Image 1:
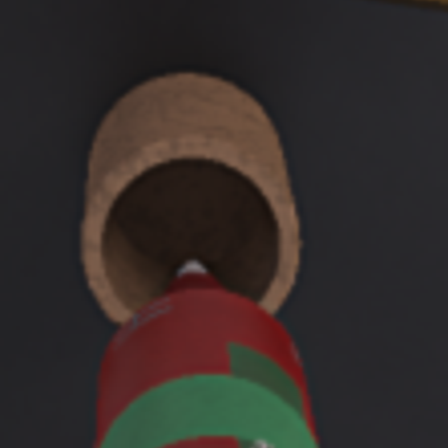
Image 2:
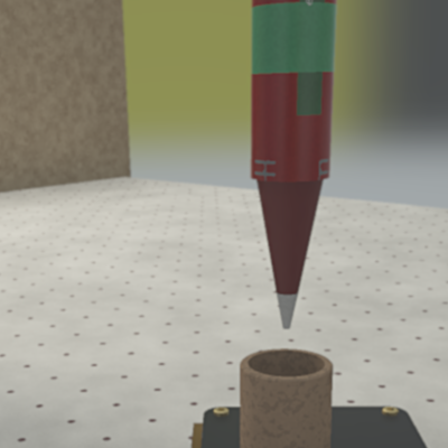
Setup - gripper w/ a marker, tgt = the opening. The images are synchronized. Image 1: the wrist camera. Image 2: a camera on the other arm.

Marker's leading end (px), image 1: [192, 271]
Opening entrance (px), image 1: [191, 247]
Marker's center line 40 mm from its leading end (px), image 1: [202, 409]
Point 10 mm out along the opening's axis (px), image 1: [192, 275]
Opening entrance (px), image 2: [286, 363]
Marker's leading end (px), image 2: [286, 328]
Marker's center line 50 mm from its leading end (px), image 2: [291, 107]
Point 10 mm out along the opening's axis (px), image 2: [286, 323]
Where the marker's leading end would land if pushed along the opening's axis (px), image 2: [285, 363]
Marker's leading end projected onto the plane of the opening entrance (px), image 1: [191, 246]
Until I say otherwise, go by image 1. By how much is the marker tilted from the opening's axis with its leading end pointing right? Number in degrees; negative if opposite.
0
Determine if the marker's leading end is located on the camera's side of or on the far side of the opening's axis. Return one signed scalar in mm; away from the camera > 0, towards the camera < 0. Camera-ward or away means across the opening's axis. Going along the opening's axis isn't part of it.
-0.1
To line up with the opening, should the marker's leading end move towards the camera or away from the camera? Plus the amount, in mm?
Away, 0.1 mm
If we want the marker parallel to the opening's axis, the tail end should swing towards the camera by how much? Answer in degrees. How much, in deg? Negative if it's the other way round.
0
